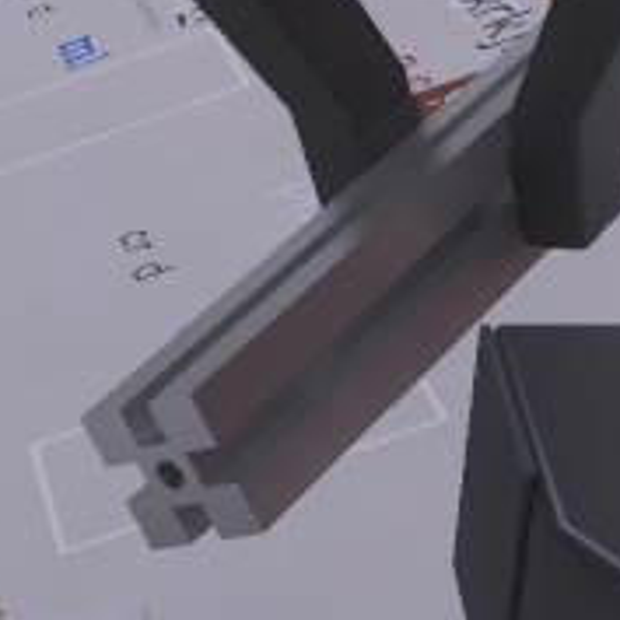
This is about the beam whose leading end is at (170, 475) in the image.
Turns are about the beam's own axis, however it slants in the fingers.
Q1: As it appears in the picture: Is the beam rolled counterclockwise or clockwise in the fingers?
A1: counterclockwise
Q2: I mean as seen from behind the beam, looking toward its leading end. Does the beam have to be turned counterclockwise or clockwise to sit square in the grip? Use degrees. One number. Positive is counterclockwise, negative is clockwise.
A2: +17.6
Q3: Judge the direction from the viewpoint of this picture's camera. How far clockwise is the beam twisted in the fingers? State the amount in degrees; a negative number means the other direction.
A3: -17.6
